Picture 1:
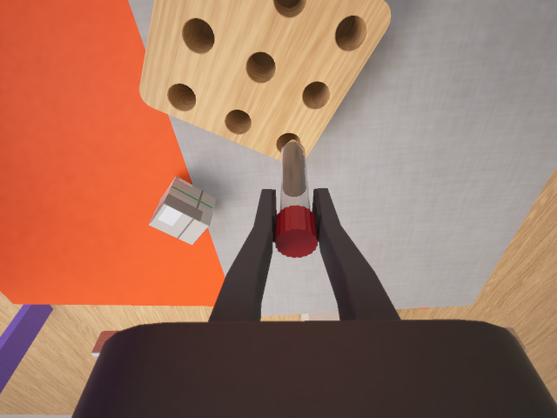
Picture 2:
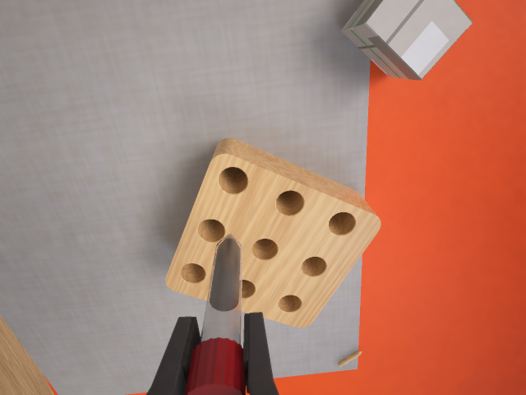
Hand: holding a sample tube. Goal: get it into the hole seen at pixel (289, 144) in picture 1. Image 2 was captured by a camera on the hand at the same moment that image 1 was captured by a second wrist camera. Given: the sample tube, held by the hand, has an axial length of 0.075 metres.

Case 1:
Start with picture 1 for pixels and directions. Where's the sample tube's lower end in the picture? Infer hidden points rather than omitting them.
(292, 142)

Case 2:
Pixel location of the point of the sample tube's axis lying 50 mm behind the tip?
(294, 199)

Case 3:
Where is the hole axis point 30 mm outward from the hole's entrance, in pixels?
(290, 170)

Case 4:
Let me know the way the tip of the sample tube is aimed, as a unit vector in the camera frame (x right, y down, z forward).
[0.02, -0.66, 0.75]

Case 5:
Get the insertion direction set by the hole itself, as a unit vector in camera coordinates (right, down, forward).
[0.00, -0.66, 0.75]

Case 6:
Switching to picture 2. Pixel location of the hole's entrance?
(233, 181)

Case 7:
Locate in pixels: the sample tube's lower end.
(230, 236)

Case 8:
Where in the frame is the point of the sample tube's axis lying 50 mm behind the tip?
(222, 319)

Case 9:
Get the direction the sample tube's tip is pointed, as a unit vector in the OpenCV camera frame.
[-0.05, -0.43, 0.90]

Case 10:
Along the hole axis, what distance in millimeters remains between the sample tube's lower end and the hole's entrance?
29 mm

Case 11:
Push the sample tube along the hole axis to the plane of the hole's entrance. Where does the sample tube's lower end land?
(233, 208)

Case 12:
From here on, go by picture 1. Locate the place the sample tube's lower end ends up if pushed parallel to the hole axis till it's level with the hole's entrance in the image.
(291, 119)

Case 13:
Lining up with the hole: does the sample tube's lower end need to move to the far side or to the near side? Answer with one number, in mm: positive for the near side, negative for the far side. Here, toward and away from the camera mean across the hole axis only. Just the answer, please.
-17

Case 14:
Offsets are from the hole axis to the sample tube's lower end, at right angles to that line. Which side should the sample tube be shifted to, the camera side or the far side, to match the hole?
The far side, 17 mm.

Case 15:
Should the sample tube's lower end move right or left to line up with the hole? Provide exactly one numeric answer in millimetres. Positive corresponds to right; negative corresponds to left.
-2

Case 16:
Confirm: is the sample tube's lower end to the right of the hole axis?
Yes
